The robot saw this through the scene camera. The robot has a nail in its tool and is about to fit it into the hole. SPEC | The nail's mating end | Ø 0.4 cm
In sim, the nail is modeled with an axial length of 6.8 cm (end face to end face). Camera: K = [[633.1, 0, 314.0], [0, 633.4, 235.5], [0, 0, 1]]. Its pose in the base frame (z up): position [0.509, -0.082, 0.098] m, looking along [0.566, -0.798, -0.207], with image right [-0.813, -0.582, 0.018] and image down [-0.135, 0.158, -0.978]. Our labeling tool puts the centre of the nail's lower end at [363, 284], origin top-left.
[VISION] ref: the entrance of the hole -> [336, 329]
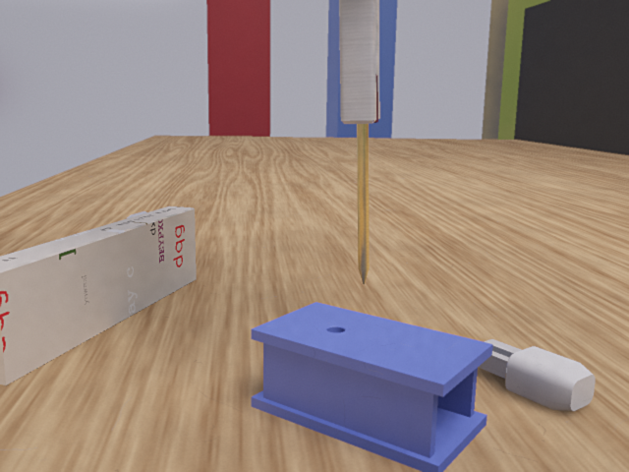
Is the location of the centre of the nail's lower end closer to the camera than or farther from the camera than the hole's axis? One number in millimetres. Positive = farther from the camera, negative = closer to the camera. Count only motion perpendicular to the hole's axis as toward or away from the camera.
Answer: +28
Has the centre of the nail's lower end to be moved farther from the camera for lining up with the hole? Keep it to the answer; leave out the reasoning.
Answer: no
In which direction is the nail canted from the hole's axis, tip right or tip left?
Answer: right
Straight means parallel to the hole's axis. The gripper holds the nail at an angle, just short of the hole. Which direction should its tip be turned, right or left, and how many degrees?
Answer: Left, 2 degrees
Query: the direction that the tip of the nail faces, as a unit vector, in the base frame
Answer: [-0.04, -0.02, -1.00]
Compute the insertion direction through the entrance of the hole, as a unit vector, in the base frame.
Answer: [0.00, 0.00, -1.00]
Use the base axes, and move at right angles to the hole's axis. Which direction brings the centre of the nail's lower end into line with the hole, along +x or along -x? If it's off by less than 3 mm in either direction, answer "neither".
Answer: -x
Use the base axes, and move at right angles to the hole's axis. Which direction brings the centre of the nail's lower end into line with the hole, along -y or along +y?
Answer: +y
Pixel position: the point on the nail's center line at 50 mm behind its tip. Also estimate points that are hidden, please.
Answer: [362, 143]
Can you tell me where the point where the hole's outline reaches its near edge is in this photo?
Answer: [335, 332]
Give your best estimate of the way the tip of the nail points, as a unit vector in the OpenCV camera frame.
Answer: [0.02, 0.98, 0.20]
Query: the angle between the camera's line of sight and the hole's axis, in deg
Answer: 70 deg
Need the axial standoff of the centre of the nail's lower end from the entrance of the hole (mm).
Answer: 7 mm
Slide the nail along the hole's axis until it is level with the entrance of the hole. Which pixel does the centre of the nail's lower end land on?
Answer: [363, 303]
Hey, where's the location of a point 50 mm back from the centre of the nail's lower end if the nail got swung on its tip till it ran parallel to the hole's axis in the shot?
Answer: [368, 143]
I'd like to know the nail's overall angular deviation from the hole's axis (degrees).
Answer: 2 deg
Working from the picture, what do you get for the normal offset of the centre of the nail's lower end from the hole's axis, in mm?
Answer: 30 mm
